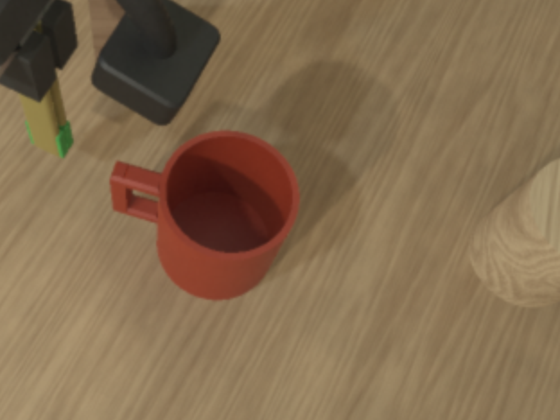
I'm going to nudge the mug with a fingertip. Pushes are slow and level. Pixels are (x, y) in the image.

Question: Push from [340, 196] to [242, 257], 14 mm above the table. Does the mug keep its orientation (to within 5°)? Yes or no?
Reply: No
